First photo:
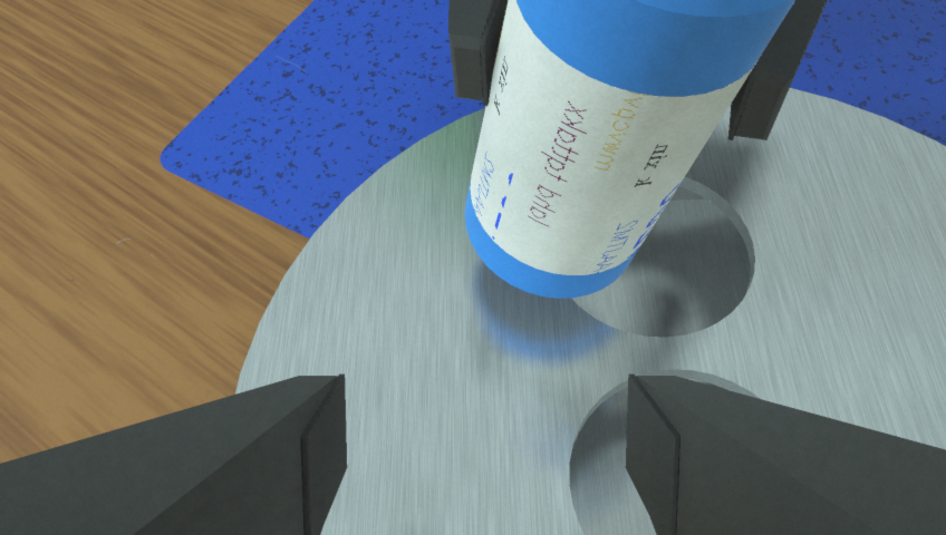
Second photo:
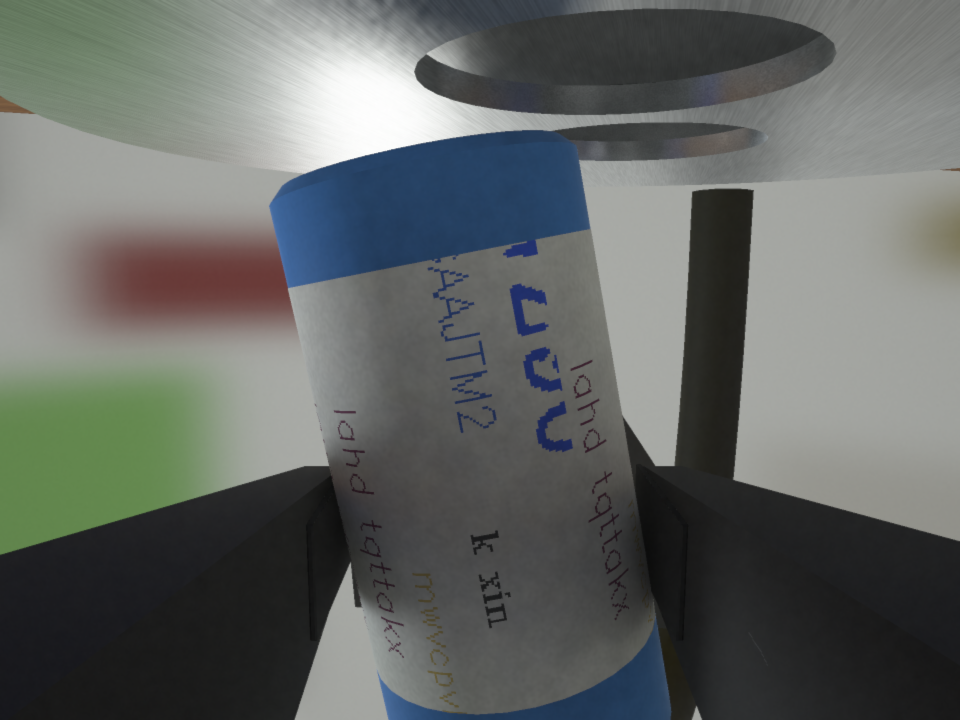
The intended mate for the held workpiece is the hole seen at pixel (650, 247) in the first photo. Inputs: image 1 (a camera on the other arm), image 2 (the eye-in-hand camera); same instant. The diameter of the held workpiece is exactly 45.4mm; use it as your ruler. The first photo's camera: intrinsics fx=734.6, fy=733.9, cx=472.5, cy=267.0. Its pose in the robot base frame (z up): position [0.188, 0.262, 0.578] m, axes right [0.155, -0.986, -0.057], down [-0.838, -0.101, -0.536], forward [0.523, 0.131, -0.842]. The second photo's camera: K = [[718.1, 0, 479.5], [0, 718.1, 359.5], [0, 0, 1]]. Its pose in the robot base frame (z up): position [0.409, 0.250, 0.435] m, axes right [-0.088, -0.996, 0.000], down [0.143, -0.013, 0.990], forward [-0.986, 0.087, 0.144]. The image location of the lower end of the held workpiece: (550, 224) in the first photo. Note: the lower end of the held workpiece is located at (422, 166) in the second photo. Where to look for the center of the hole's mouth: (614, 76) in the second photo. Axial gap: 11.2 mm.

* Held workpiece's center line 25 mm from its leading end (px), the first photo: (573, 166)
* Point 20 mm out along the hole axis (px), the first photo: (662, 202)
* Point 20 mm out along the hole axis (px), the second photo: (610, 224)
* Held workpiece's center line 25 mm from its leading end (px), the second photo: (455, 331)
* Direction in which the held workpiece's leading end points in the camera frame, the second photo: [-0.19, -0.97, -0.15]
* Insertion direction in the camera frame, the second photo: [0.00, -0.99, -0.14]
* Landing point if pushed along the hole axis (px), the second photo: (421, 86)
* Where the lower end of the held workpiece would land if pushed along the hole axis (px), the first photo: (548, 248)
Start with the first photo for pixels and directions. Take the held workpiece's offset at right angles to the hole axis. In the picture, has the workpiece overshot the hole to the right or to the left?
It has overshot to the left.
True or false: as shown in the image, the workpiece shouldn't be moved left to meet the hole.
True
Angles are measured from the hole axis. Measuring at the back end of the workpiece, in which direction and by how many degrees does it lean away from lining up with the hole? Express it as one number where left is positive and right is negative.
-11°
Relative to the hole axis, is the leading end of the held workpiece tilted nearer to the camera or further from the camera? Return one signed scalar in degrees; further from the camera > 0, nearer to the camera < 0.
1
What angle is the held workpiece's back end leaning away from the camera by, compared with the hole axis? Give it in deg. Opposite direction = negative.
-1
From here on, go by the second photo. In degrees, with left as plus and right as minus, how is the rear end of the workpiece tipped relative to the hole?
-11°
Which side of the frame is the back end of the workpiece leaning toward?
Right
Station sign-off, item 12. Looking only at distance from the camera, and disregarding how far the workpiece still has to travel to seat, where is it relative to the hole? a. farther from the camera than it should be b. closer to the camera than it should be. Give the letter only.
a
